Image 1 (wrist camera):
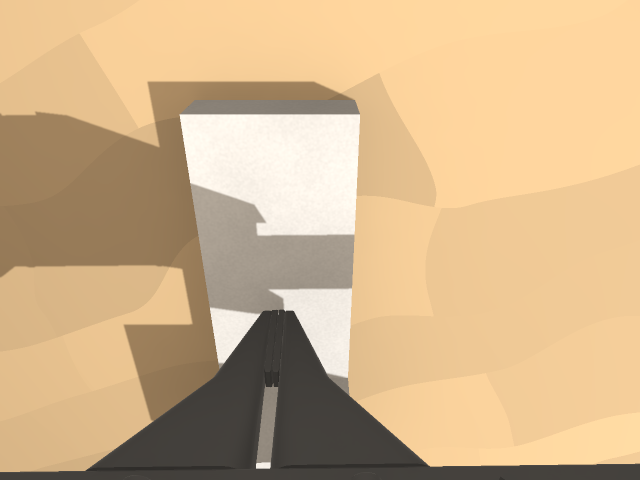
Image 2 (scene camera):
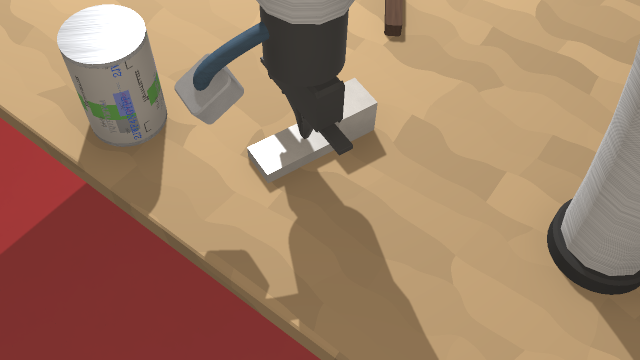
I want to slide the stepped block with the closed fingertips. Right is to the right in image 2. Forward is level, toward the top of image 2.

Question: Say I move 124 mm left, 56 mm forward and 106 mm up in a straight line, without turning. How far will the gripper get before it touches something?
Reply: All the way
